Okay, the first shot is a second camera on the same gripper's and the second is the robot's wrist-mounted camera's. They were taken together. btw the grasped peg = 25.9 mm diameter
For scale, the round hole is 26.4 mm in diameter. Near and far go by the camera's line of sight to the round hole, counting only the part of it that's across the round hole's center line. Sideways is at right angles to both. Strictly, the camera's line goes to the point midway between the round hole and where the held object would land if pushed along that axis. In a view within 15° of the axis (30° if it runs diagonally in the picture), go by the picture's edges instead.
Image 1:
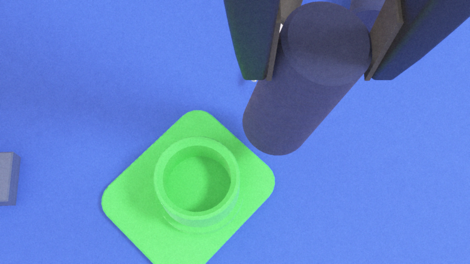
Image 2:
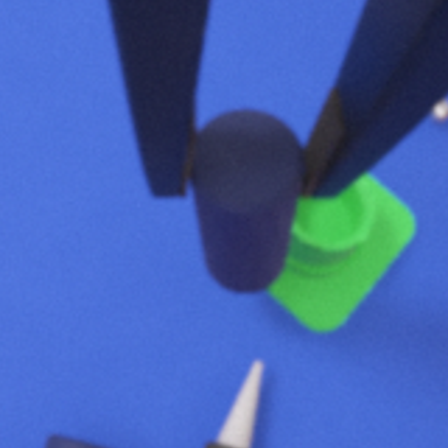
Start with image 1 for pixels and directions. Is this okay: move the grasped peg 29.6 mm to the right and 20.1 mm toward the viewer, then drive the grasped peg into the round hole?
Not yet. That move goes the wrong way. Tilt the grasped peg's tail end 8° to the left, pivoting on its lower end. Shift the grasped peg 29.6 mm to the left and 20.1 mm toward the viewer. Then slide it straight in.
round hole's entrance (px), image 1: (196, 176)
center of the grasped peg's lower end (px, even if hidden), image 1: (274, 124)
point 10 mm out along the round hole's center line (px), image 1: (194, 169)
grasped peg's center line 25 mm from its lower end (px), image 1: (290, 99)
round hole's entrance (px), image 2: (329, 203)
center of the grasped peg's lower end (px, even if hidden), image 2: (245, 255)
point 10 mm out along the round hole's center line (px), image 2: (337, 191)
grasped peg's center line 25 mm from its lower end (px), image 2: (245, 225)
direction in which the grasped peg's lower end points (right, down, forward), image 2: [0.15, 0.31, 0.94]
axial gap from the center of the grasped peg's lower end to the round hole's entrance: 4.1 mm
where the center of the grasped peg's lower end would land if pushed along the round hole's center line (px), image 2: (243, 259)
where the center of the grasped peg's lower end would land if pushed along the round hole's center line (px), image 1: (273, 128)
